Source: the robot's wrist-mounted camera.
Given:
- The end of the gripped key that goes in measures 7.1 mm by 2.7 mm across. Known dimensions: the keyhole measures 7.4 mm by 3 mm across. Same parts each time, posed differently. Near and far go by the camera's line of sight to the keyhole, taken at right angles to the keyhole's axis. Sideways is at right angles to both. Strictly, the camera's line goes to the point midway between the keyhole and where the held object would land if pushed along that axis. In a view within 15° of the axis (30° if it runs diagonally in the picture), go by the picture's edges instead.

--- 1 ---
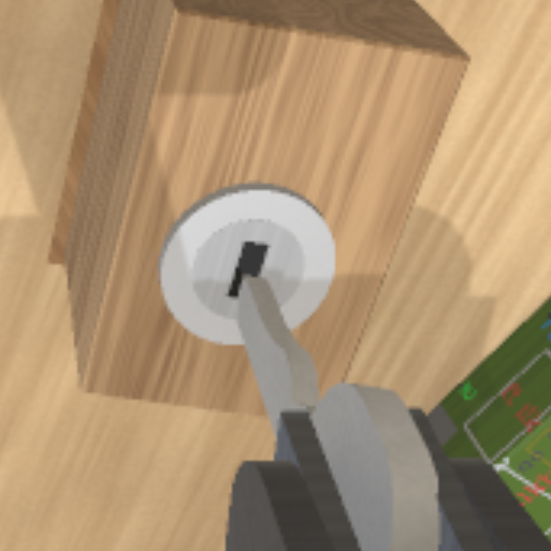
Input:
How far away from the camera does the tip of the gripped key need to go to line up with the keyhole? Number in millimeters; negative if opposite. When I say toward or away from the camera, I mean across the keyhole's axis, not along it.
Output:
0
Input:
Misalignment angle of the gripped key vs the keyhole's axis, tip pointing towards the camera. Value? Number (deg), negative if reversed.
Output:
0
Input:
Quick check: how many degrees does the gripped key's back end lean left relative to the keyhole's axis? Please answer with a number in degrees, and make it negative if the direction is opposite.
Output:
0
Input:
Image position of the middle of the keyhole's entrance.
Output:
(247,270)

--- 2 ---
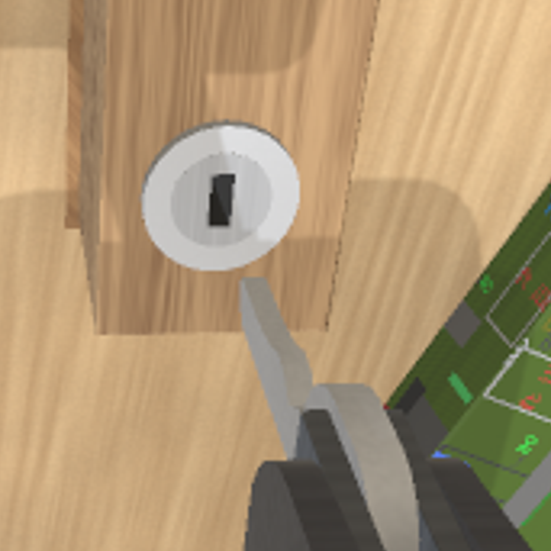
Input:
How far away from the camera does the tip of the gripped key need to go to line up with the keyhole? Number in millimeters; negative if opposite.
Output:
0
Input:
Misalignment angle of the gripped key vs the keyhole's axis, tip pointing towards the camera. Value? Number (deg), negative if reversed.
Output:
0
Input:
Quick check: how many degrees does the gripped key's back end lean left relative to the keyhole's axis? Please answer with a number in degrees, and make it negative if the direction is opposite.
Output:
0
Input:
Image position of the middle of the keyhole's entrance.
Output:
(221,201)

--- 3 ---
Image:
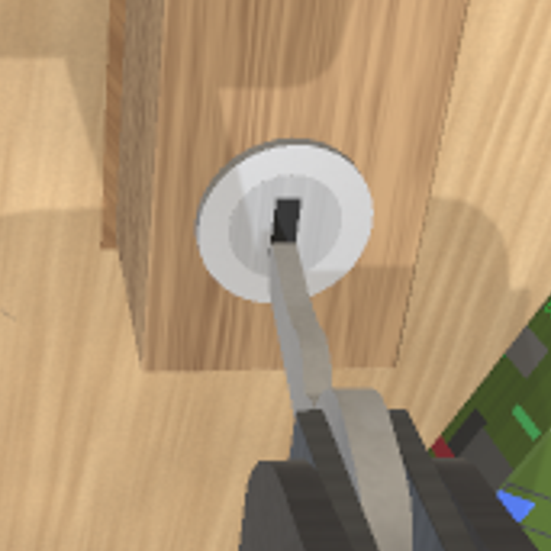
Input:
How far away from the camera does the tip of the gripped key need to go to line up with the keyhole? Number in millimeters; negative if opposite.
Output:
+1
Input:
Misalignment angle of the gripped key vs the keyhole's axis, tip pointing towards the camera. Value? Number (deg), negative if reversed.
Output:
+4
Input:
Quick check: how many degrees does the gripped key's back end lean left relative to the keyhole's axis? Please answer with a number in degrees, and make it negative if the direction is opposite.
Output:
+6
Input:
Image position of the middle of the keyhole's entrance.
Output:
(285,227)

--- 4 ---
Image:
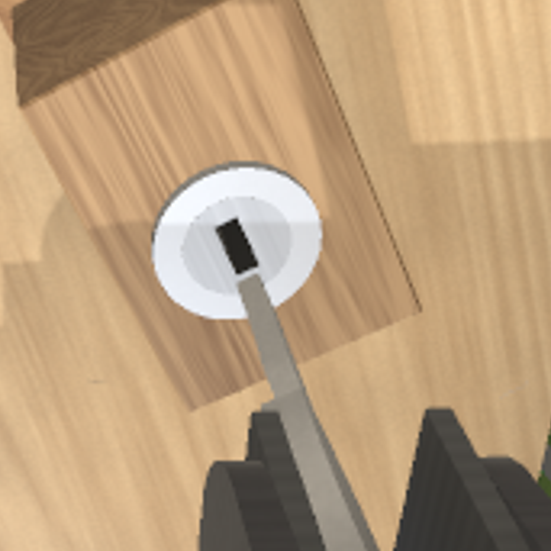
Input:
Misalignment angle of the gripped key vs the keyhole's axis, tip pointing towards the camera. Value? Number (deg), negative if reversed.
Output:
0
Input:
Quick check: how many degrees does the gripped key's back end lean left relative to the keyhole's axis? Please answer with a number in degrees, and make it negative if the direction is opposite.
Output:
0
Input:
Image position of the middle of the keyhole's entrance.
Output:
(236,246)

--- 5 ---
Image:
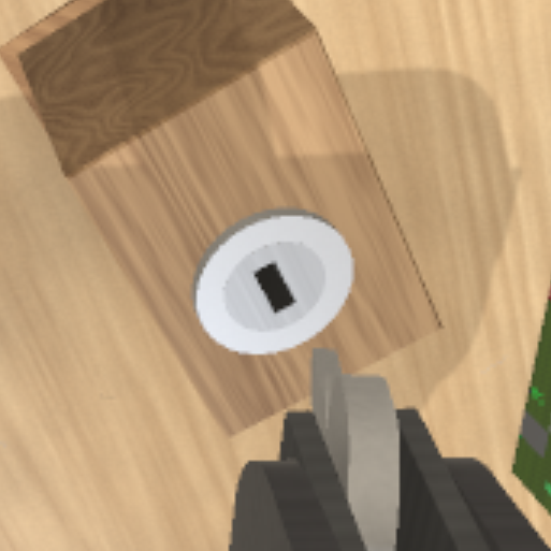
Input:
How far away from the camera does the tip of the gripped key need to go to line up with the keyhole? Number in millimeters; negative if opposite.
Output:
-1
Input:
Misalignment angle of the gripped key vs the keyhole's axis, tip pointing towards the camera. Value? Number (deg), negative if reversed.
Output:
-23
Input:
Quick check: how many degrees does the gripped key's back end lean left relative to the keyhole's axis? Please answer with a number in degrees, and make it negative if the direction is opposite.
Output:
+7
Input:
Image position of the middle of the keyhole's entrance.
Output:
(274,287)

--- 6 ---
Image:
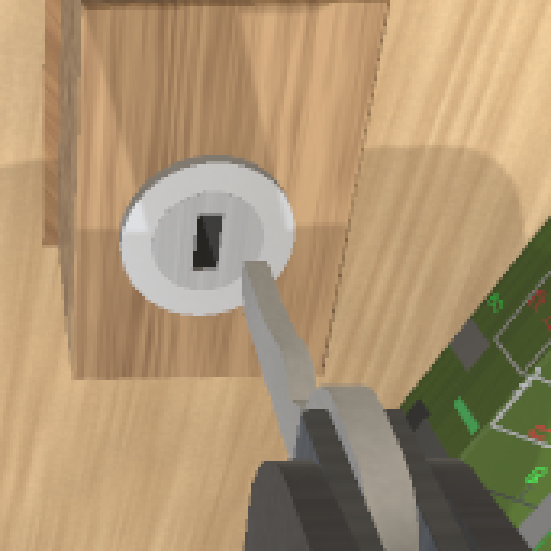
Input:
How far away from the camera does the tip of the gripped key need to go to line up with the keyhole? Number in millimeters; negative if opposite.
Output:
-2
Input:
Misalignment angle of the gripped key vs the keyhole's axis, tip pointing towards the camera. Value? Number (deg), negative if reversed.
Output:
0
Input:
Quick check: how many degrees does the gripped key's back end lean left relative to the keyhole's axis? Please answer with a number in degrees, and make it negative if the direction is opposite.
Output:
0
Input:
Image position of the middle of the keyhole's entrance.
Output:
(207,242)

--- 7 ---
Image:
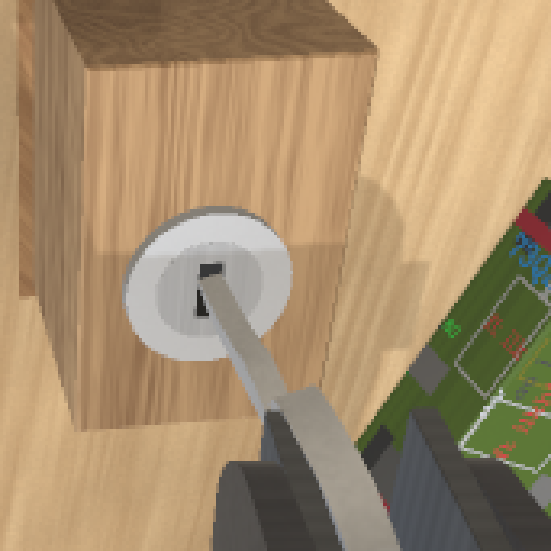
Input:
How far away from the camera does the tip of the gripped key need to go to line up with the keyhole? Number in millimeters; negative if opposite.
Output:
+4
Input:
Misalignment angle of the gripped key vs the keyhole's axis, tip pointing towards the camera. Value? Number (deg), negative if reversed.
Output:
-1
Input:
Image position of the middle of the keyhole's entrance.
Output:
(209,290)

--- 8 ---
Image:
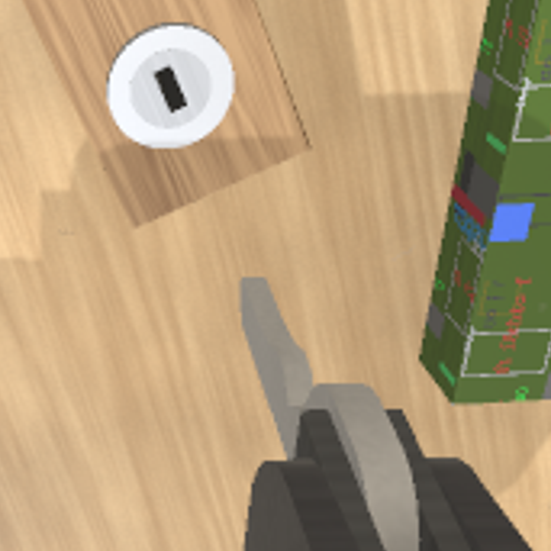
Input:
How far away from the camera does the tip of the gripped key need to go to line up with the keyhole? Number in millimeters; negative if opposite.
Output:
+1
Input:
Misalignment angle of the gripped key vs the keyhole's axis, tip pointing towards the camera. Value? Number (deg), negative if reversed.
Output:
0
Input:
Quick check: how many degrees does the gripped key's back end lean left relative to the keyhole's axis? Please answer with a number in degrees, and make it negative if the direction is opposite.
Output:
0
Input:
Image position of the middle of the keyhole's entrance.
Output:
(170,89)
